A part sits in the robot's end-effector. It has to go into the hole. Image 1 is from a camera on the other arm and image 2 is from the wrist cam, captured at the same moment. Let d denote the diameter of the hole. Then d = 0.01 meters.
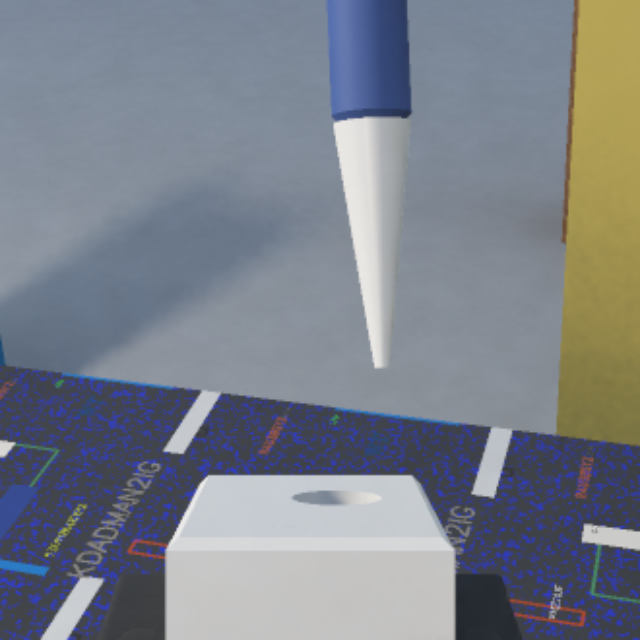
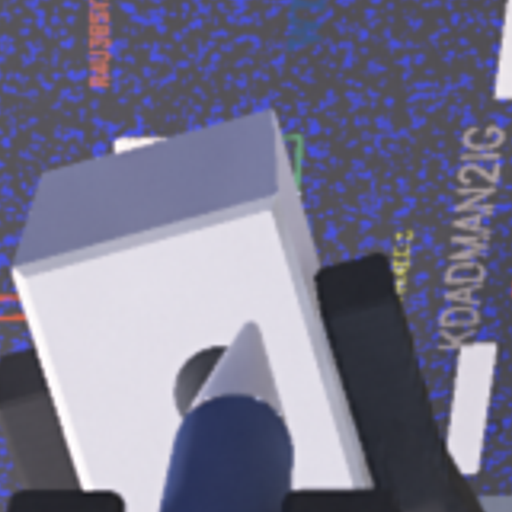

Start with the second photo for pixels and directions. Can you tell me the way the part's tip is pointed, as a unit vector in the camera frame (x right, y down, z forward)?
[0.06, -0.20, 0.98]

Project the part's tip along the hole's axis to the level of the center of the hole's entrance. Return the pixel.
(250, 282)

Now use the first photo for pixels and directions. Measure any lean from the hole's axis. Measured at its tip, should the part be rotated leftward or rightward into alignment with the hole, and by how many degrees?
Leftward, 2°

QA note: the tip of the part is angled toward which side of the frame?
Right

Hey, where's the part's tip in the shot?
(382, 367)

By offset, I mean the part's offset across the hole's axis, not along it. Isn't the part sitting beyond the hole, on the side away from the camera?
Yes

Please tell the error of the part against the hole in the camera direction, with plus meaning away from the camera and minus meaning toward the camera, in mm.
+10.4 mm

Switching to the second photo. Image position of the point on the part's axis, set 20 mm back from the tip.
(239, 407)

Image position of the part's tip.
(250, 330)

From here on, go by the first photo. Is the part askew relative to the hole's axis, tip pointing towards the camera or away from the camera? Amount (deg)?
2 degrees towards

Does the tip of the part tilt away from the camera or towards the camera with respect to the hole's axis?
Towards

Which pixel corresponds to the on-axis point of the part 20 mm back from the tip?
(375, 199)

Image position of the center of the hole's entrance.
(336, 497)

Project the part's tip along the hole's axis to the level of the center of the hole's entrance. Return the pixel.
(382, 483)

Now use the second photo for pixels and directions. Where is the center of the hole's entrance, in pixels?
(223, 392)

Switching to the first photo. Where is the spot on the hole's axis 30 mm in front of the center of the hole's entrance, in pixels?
(336, 228)
